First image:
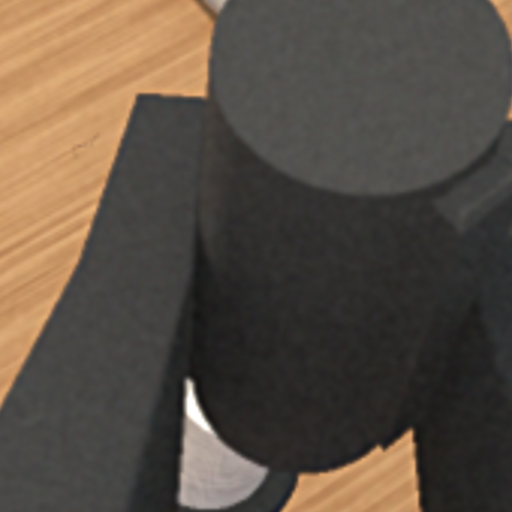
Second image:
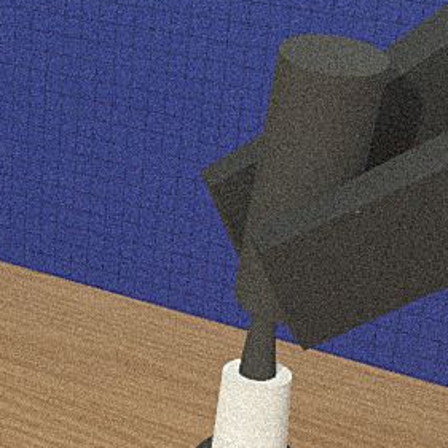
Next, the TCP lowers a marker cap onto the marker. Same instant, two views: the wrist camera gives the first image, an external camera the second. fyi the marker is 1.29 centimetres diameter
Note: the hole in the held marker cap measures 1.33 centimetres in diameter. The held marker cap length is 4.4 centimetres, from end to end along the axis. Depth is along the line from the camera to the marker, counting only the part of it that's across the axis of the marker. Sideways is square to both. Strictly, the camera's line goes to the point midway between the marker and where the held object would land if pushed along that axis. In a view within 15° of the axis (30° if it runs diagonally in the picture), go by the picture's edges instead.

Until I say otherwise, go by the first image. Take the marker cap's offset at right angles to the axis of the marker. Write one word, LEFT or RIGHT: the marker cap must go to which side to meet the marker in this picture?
LEFT
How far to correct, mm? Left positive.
3.8 mm
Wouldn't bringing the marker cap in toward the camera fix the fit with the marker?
No
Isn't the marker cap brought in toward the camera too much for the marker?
Yes
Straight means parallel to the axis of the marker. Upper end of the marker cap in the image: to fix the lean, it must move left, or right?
right
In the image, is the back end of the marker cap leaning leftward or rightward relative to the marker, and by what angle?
Leftward, 8°
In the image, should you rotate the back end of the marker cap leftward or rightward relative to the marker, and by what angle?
Rightward, 8°
